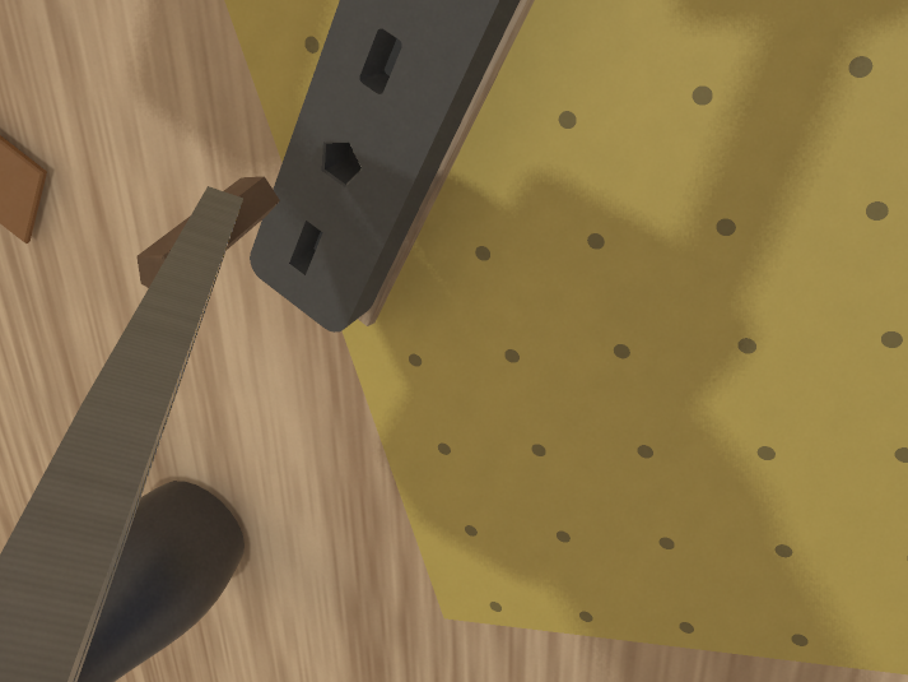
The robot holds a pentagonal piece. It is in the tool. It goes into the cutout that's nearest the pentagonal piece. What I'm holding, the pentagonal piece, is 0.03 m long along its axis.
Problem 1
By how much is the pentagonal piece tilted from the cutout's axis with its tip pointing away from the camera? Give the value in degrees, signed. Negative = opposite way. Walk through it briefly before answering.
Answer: Tip at [259, 194]
10 mm back along its center line: [229, 218]
If it were straight, that would be at [222, 211]
The difference has a component of 1.8 px toward the camera
At about 3.91 px/mm, that's 1.8 / 3.91 = 0.5 mm
Its tail end leans asin(0.5 / 10) = 3° that way, so its tip points away from the camera
Answer: 3
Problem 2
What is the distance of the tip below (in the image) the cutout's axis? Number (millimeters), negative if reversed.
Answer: -1.1
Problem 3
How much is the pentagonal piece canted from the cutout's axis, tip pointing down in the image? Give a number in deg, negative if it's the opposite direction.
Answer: -10
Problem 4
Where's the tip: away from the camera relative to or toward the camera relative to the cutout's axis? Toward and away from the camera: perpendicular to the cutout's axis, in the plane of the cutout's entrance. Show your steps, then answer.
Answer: Tip at [259, 194], cutout at [340, 162]
Gap along the axis ≈ 30.6 mm
Pushed straight in, it lands at [351, 151]
Its miss has a component of 14.6 px toward the camera
Scale that way ≈ 3.56 px/mm
Offset = 14.6 / 3.56 = 4.1 mm
Answer: Toward
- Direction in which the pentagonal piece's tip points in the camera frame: [0.33, -0.48, 0.81]
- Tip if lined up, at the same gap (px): [248, 205]
